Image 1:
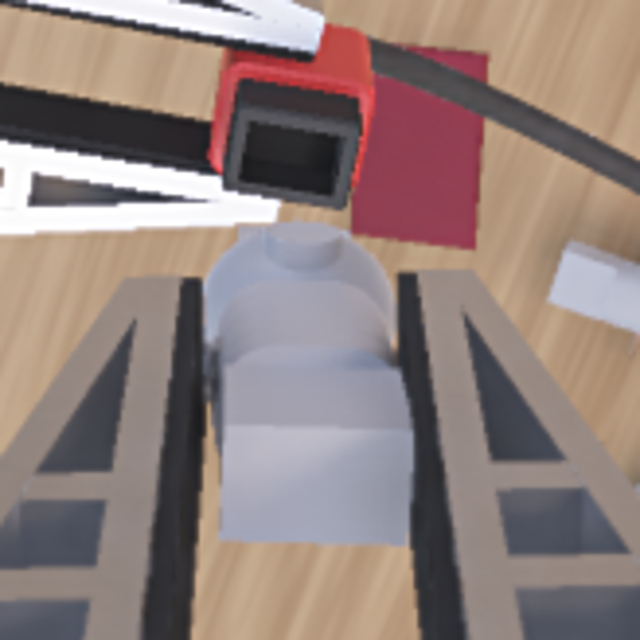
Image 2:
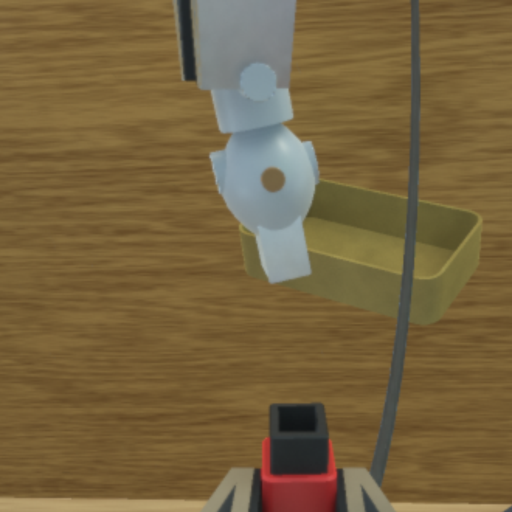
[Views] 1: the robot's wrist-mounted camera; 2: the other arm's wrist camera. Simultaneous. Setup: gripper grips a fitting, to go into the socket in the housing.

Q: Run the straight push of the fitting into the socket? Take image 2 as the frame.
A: No. Tilt the fitting's tail end 11° right, pivoting on its tip. Twist it 7° clockwise, as seen from its tail end. Shift the fitting 2.0 mm right. Then push it straight in.
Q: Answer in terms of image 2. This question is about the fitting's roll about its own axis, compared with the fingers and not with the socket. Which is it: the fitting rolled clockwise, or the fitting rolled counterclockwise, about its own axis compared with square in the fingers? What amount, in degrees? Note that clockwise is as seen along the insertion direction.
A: 4° clockwise
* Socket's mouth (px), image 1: (291, 159)
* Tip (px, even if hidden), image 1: (292, 262)
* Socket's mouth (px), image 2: (298, 418)
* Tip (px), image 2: (286, 271)
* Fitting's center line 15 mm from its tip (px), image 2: (267, 181)
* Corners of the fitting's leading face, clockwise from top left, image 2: (263, 268), (300, 260), (310, 274), (271, 283)
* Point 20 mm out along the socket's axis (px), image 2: (298, 313)
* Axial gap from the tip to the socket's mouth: 27.5 mm
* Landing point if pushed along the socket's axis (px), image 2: (287, 419)
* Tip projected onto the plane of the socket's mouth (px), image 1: (291, 141)
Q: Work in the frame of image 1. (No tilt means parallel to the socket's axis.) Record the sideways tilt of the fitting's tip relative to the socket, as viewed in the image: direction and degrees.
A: Left, 2°
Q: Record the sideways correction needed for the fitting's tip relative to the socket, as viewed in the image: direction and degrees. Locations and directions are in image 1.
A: Right, 2°
